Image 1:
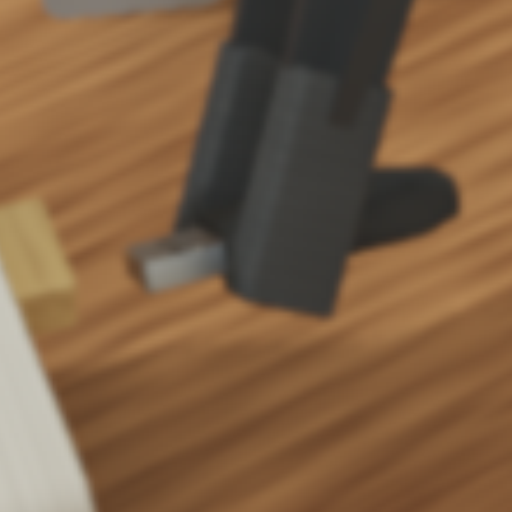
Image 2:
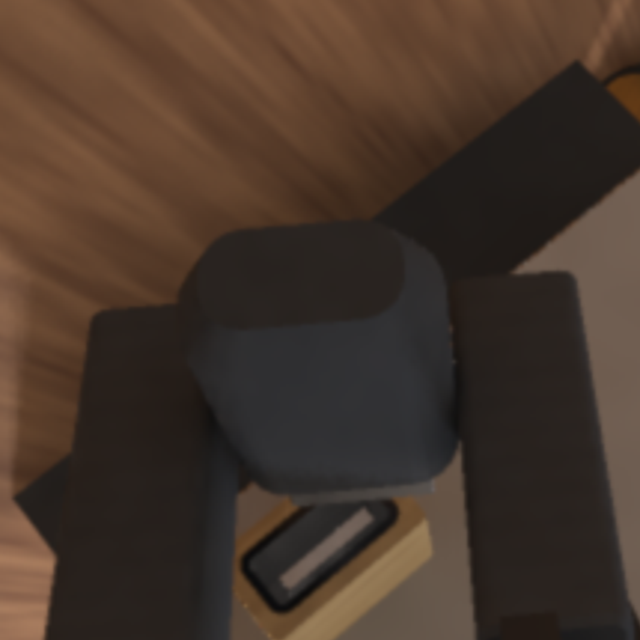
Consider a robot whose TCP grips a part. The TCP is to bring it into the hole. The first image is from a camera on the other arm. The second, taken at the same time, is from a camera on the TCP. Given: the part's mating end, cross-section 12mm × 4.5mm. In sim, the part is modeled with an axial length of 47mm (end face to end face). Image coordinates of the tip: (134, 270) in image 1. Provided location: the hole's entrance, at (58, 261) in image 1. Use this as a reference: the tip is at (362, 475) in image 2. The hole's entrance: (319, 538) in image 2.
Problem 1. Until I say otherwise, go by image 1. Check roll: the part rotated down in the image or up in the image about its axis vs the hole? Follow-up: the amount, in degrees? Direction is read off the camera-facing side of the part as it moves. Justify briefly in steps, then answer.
Across its tip, its midline runs from (131, 255) to (137, 285)
Matched to the hole, that would run from (134, 260) to (134, 280)
So it's rolled about 36° up in the image
Answer: up, 36°
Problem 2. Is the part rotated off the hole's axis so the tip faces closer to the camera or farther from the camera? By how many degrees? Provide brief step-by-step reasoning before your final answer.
Tip at (134, 270)
30 mm back along its center line: (331, 219)
If it were straight, that would be at (331, 220)
The difference has a component of 0.3 px closer to the camera
At about 2.18 px/mm, that's 0.3 / 2.18 = 0.1 mm
Its back end leans asin(0.1 / 30) = 0° that way
Answer: 0°
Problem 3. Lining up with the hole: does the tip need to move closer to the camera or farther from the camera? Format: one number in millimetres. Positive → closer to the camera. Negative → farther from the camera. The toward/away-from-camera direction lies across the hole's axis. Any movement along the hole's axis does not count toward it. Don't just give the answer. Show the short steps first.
Image 1: tip at (134, 270), hole at (58, 261)
Image 2: tip at (362, 475), hole at (319, 538)
Let g be the gap along the axis, d the offset away from image 1's camera, and s the offset downward in image 1
s ≈ 3.9 mm
In image 1 it looks 10.2 mm out along the axis: 0.98 g - 0.18 d = 10.2
In image 2 it looks 5.4 mm across the axis (right is positive): -0.8 d + 0.59 s = 5.4
Solving: g = 9.7 mm, d = -3.9 mm
Answer: -3.9
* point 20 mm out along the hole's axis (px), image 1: (190, 227)
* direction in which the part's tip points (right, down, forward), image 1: [-0.95, 0.25, -0.17]
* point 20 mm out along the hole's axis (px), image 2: (293, 480)
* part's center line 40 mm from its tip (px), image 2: (313, 315)
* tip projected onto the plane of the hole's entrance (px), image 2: (370, 503)
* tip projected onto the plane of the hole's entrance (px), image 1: (69, 286)
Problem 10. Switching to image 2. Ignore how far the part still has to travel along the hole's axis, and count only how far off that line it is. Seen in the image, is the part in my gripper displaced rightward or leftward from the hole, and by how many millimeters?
Rightward, 4.5 mm
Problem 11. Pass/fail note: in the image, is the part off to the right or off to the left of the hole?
Off to the right
